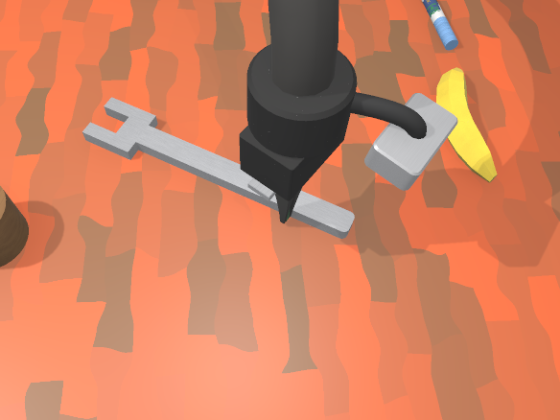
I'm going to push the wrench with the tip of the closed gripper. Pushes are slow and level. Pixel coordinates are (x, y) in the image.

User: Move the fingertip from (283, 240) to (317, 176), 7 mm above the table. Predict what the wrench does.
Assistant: It slides, and turns counterclockwise by about 20° (seen from above).
